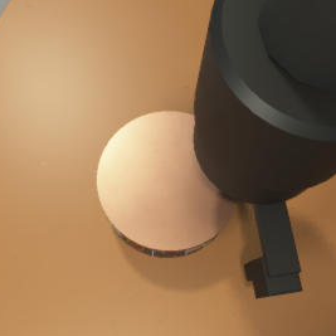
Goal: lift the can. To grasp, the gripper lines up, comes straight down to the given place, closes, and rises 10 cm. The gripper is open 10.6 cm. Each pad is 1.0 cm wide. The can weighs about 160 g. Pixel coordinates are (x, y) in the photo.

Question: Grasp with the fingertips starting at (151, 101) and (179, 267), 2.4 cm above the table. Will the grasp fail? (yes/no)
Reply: no
